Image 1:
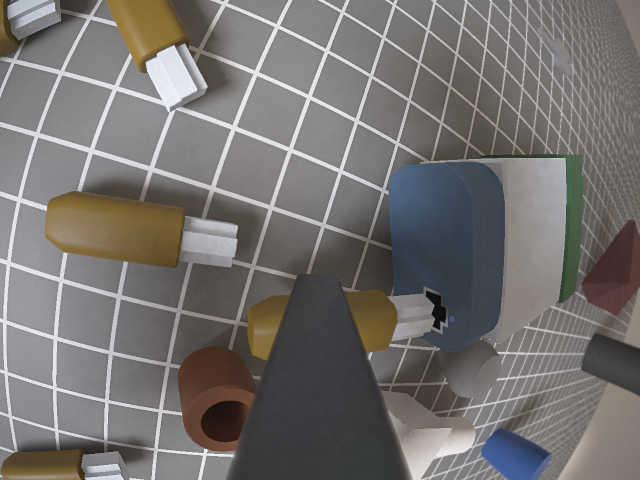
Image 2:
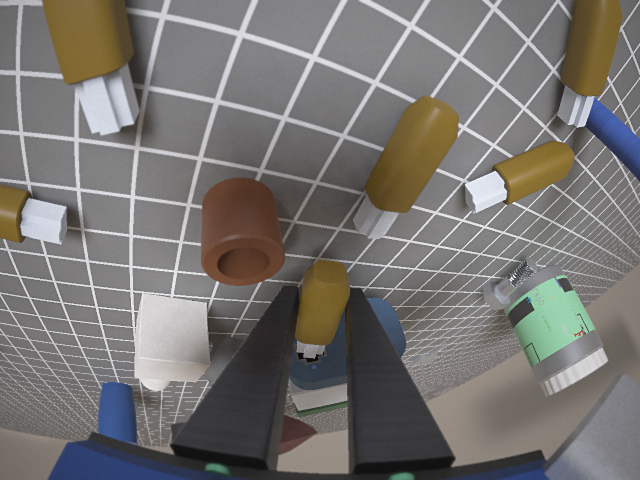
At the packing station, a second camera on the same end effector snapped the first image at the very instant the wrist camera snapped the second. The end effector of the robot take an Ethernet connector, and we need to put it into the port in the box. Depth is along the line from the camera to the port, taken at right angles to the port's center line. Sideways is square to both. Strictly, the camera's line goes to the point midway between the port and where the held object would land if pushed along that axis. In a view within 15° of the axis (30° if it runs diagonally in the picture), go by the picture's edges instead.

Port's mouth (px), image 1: (433, 310)
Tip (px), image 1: (423, 314)
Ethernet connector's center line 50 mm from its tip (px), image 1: (261, 330)
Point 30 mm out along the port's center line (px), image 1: (353, 342)
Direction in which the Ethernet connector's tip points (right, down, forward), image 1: [0.93, 0.00, 0.36]
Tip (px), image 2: (309, 347)
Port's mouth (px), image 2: (310, 350)
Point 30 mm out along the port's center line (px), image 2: (307, 324)
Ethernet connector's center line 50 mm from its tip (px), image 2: (328, 276)
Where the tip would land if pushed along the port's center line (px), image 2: (310, 350)
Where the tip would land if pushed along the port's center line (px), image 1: (433, 310)

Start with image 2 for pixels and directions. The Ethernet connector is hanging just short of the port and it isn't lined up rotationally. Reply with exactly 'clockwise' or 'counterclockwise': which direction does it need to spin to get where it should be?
counterclockwise

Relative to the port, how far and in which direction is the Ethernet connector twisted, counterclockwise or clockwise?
It's twisted 14° clockwise.

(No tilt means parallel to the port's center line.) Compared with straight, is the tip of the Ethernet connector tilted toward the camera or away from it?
The tip is tilted 7° toward the camera.

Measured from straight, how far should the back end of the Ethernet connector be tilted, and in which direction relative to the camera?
7°, toward the camera
